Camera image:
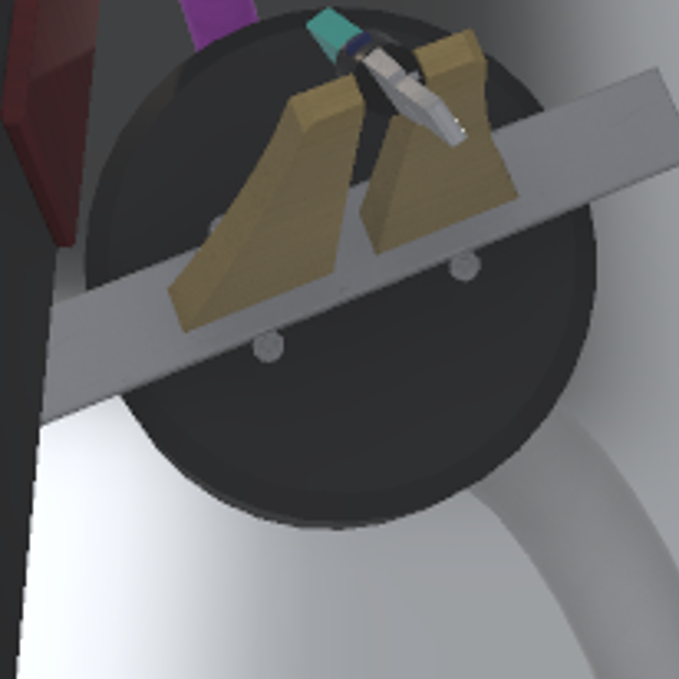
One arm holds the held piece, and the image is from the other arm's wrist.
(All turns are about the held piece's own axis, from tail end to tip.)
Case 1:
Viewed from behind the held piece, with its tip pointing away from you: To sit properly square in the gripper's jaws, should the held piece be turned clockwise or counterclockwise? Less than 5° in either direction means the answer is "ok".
counterclockwise

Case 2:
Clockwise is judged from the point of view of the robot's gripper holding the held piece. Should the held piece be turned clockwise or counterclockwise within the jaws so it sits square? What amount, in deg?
17° counterclockwise

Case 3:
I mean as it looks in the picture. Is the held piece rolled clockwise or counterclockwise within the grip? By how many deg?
17° counterclockwise

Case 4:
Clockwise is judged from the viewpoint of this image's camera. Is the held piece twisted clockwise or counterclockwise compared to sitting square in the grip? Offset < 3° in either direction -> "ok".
counterclockwise
